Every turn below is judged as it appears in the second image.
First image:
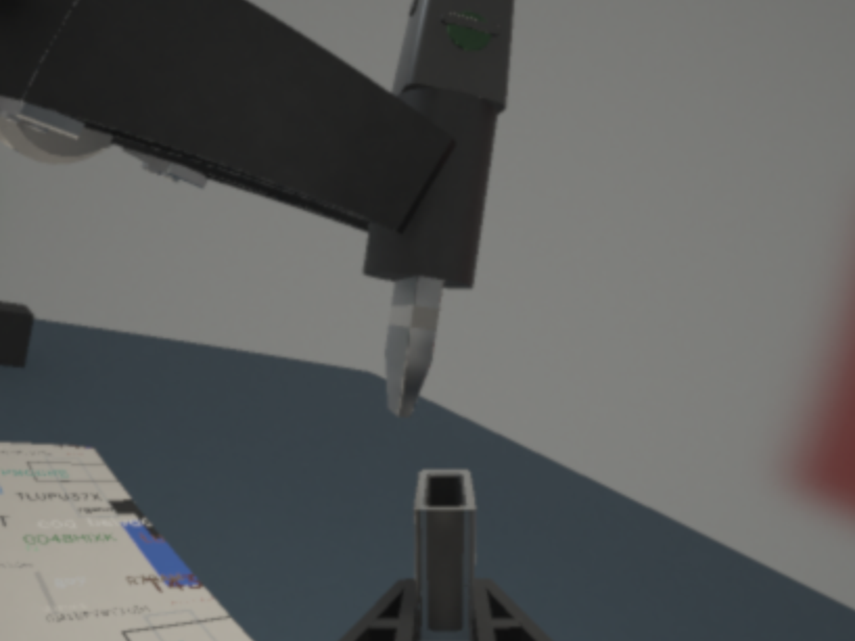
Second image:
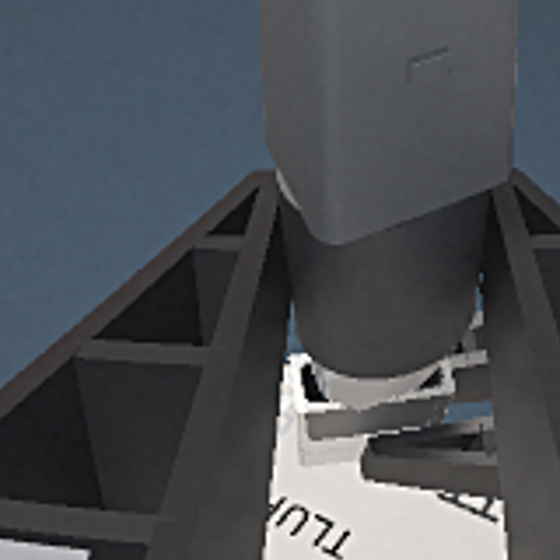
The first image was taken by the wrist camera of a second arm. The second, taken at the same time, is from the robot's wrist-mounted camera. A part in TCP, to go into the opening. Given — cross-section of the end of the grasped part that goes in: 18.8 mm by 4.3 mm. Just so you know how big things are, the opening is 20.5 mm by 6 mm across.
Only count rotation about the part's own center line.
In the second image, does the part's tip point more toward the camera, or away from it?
away

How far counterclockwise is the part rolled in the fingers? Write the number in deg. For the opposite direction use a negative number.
25

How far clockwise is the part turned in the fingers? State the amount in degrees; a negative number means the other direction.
-25
